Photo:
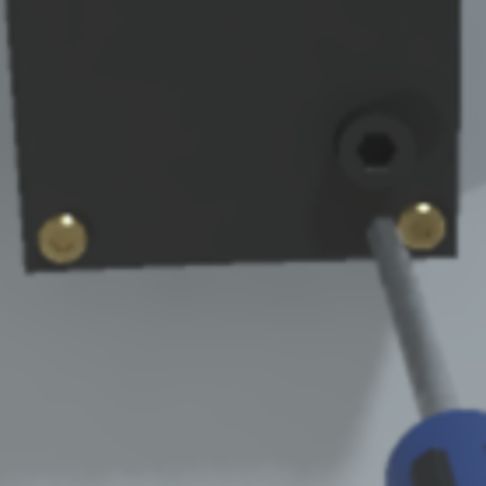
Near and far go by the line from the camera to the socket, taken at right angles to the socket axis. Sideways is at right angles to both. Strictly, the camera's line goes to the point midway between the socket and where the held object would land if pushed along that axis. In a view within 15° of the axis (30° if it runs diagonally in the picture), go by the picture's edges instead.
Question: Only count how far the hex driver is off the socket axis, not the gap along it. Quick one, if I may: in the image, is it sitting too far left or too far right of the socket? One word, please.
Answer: left
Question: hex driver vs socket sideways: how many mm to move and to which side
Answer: 4 mm, right
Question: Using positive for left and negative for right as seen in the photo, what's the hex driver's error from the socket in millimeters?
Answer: +4 mm
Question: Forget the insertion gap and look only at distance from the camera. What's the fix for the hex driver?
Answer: Move it toward the camera.
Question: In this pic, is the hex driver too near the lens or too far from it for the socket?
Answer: Too far
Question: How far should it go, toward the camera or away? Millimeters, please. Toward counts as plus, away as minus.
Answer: +7 mm
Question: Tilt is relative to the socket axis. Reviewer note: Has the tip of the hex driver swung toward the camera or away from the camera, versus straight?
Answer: The tip has swung 2° toward the camera.
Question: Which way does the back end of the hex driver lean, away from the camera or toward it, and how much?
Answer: Away from the camera, 2 degrees.
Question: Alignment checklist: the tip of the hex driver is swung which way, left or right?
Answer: right
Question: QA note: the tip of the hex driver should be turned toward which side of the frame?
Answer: Left
